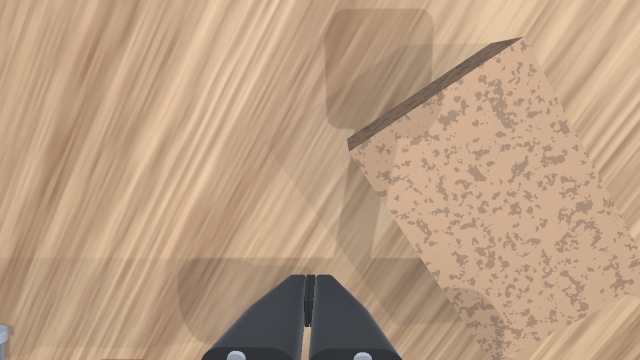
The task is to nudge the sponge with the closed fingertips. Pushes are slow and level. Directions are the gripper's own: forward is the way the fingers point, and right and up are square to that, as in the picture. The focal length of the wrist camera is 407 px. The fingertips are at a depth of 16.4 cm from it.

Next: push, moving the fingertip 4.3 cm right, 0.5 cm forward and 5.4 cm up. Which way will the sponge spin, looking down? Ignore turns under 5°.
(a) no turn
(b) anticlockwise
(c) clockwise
c
